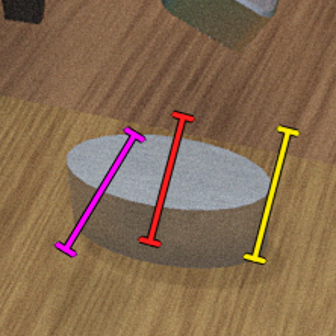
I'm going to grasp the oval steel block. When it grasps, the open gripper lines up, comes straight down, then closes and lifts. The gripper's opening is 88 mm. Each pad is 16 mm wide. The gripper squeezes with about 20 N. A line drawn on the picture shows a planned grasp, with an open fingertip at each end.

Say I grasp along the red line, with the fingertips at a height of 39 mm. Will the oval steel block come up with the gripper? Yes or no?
Yes
